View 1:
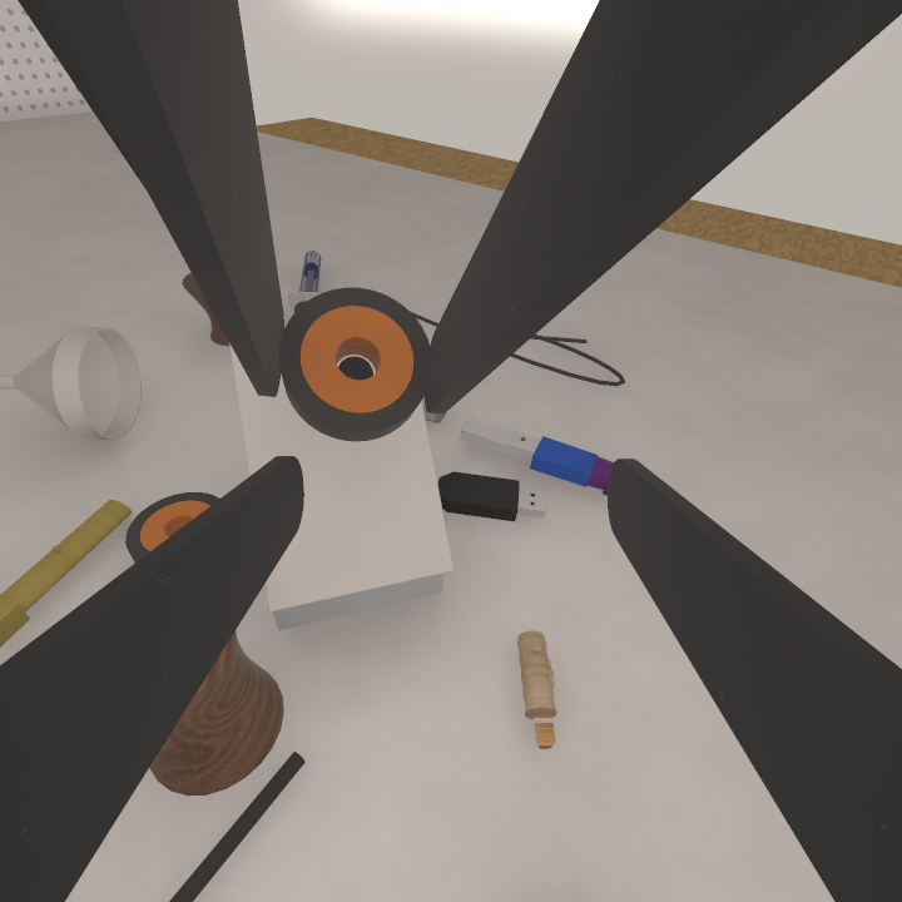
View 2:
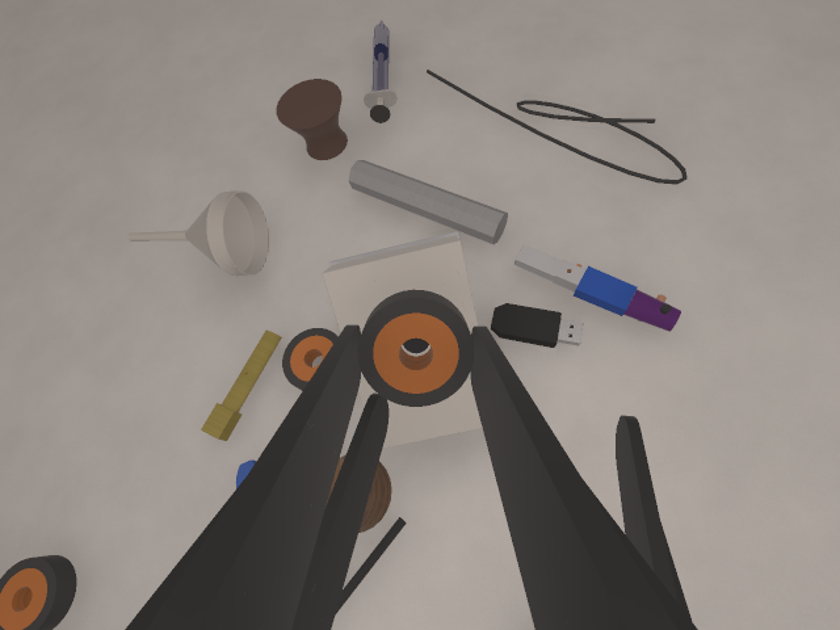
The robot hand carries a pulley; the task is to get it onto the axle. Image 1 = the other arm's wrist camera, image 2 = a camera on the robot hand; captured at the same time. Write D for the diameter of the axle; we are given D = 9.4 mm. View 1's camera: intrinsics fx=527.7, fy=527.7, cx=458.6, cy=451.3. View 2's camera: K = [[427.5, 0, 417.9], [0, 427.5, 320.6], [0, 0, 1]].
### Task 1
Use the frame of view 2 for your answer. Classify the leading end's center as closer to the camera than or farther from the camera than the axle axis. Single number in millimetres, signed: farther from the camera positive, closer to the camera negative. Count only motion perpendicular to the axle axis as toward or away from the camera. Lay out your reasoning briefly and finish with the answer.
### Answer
View 2: leading end at [416, 341], axle at [416, 340]
View 1: leading end at [355, 374], axle at [355, 373]
Let g be the gap along the axis, d the offset away from view 2's camera, and s the offset to the right in view 2
s ≈ 0.0 mm
In view 2 it looks 0.3 mm out along the axis: 0.33 g + 0.95 d = 0.3
In view 1 it looks -0.2 mm out along the axis: 0.31 g - 0.95 d + 0.1 s = -0.2
Solving: g = 0.2 mm, d = 0.3 mm
So: 0.3
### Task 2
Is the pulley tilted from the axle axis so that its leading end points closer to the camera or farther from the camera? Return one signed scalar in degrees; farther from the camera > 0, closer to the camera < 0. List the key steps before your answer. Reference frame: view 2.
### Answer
If it were straight, the pulley would be seen about 19° from end-on
It's seen about 19° from end-on
Its tail end leans 19 - 19 = 0°
So: 0
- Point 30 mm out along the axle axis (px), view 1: [364, 329]
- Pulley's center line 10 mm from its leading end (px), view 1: [357, 361]
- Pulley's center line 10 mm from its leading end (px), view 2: [416, 351]
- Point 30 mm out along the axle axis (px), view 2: [415, 376]
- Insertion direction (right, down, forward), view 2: [0.00, -0.28, 0.96]
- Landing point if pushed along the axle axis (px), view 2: [416, 341]
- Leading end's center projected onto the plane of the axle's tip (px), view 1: [355, 374]
